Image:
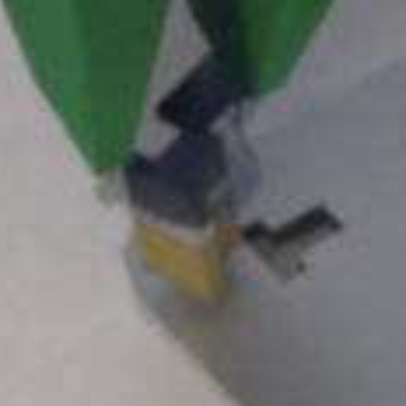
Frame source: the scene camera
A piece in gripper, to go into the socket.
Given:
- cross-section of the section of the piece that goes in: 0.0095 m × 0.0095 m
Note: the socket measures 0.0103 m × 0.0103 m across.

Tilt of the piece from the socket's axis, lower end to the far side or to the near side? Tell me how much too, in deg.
0 degrees

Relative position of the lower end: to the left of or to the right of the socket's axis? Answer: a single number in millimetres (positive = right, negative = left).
-11.0

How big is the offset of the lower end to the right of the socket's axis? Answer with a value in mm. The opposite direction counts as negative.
-11.0

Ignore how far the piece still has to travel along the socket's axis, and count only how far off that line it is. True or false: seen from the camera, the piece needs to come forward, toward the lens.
False

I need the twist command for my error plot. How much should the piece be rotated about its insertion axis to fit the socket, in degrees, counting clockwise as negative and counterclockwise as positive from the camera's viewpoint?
-20°

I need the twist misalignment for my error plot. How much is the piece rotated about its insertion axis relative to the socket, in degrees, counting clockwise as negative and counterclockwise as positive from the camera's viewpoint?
20°

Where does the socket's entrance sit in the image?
[296, 236]

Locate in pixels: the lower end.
[203, 262]

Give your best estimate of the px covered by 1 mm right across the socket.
8.7

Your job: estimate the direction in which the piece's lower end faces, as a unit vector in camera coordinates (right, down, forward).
[-0.02, 0.55, 0.83]

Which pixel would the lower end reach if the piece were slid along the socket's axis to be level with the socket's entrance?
[206, 276]
